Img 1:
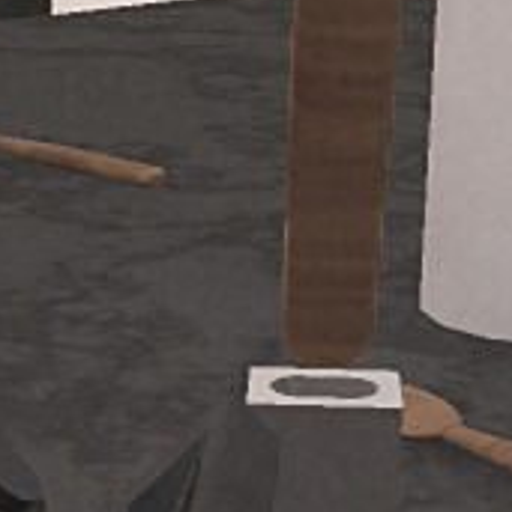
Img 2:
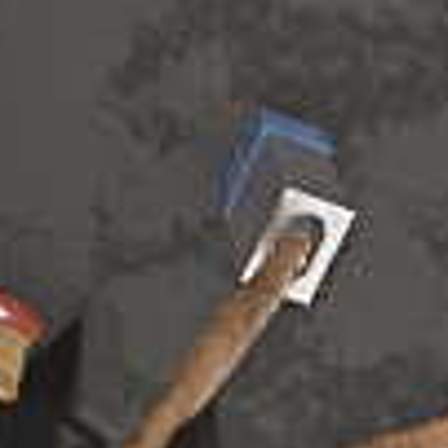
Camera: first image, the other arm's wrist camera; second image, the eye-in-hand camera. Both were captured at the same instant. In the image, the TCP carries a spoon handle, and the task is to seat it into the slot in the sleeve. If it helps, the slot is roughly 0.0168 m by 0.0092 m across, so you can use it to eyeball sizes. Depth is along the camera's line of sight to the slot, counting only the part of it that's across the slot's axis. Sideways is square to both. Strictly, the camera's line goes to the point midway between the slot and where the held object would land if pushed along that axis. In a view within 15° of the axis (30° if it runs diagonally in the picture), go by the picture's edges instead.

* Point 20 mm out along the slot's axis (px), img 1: (329, 260)

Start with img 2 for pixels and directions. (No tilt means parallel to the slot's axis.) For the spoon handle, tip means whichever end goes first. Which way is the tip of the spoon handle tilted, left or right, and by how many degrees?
Right, 16.3 degrees

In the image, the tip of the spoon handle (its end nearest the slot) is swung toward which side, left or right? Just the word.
right
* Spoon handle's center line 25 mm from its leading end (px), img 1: (334, 222)
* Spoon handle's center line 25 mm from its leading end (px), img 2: (264, 291)
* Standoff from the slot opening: 5.1 mm
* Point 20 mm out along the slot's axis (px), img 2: (310, 288)

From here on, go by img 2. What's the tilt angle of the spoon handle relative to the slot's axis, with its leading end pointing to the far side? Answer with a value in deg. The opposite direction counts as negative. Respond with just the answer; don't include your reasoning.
13.2
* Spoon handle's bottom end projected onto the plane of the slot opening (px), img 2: (289, 245)
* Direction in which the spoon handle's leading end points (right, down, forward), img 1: [-0.06, 0.68, 0.73]
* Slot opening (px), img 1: (324, 386)
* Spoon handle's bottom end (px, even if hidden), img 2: (292, 254)
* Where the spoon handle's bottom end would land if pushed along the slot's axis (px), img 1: (324, 391)
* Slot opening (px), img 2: (297, 247)
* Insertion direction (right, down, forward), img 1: [-0.04, 0.90, 0.44]

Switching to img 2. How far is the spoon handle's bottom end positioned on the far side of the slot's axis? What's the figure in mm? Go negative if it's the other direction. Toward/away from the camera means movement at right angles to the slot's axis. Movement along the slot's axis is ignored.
-1.1

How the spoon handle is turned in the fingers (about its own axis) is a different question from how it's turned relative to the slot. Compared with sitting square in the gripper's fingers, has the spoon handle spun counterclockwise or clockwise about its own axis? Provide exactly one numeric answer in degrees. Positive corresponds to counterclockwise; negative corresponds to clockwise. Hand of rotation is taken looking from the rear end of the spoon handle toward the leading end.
27.8
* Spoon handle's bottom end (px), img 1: (326, 359)
